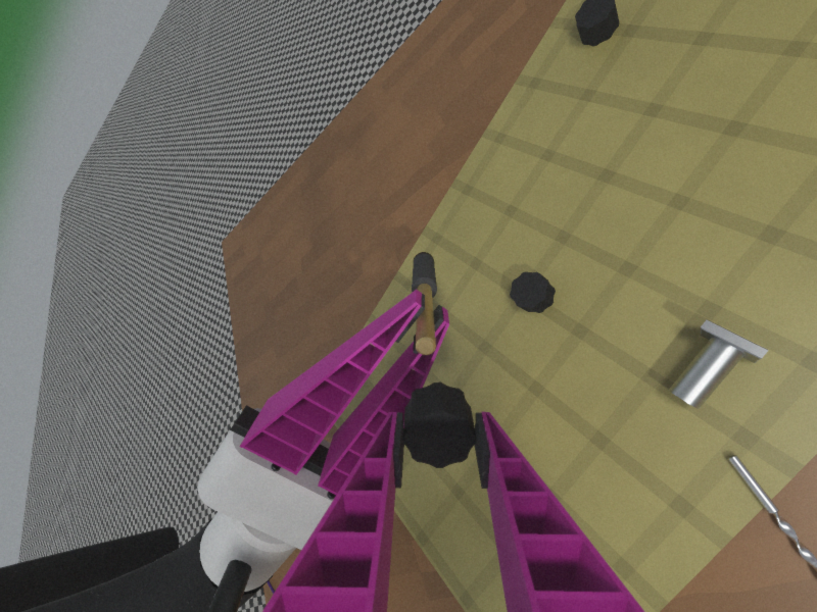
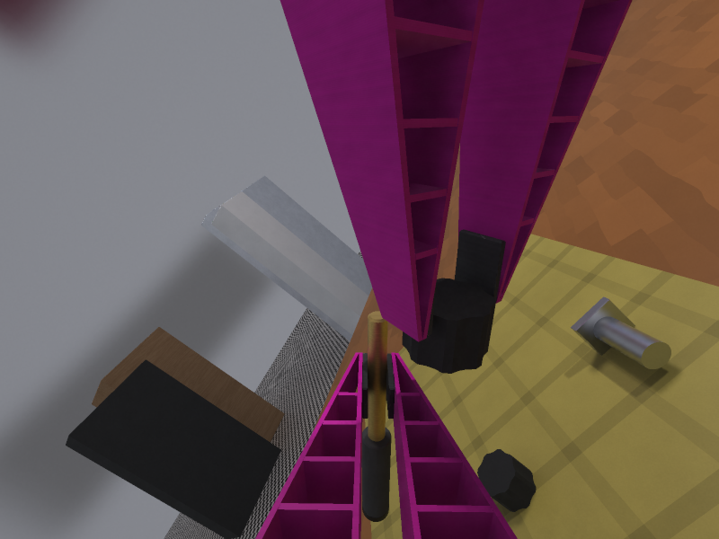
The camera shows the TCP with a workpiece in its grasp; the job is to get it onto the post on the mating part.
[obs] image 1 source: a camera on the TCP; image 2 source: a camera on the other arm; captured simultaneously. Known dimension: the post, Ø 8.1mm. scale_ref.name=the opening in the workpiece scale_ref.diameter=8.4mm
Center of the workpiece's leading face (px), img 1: [437, 409]
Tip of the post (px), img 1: [425, 347]
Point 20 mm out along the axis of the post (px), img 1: [426, 374]
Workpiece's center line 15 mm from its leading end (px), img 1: [439, 433]
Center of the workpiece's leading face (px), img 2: [443, 346]
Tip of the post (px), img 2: [377, 315]
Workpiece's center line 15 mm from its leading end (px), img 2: [447, 307]
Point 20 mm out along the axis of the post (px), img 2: [378, 268]
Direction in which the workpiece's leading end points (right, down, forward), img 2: [0.02, 0.91, 0.41]
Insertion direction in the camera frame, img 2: [0.01, 0.91, 0.41]
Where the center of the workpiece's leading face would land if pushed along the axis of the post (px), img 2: [443, 347]
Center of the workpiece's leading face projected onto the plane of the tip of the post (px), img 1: [437, 408]
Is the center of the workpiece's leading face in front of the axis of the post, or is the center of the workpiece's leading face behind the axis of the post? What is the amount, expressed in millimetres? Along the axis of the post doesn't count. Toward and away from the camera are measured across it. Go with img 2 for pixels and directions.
In front, 18 mm
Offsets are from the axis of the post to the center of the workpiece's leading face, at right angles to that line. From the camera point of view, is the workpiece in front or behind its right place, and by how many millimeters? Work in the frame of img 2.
In front, 18 mm
